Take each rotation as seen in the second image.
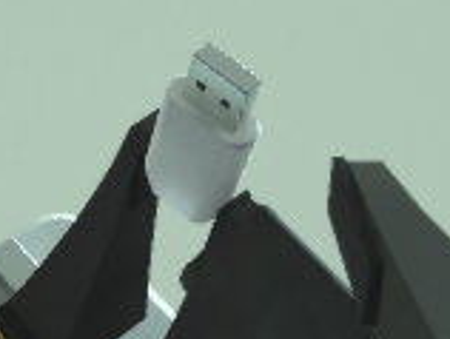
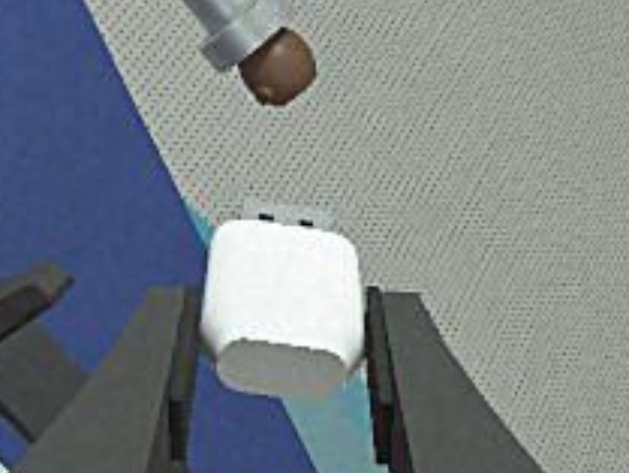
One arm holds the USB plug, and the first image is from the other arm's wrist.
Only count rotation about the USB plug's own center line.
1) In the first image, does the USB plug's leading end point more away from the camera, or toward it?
toward

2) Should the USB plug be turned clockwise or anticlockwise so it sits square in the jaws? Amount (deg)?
8° anticlockwise
